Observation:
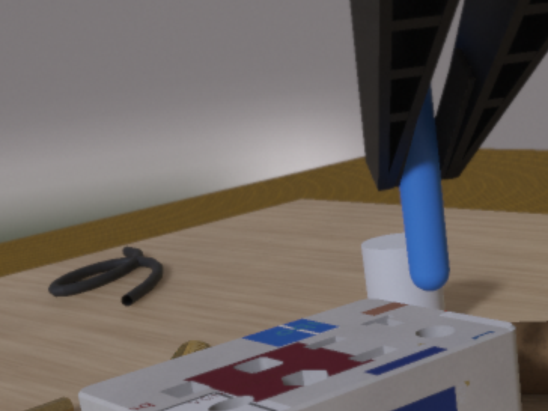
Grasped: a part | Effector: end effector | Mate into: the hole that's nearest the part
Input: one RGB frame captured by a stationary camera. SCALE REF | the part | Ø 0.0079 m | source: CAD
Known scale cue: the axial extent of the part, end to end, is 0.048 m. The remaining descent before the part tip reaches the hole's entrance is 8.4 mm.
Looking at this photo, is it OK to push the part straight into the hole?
Yes. It's lined up and straight, so slide it straight in.

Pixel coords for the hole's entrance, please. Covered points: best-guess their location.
(435, 331)

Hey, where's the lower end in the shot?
(431, 290)

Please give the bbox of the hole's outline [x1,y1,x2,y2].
[415, 325, 456, 337]

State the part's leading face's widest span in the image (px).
18

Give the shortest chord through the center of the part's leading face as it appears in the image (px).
4

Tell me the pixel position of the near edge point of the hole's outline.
(436, 337)

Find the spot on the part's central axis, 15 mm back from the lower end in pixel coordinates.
(423, 213)

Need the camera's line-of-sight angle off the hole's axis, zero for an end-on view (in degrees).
74

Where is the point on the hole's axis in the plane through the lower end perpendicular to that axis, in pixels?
(431, 290)

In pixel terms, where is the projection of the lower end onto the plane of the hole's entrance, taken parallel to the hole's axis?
(436, 331)

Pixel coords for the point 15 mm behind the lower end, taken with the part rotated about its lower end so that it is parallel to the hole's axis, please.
(423, 213)
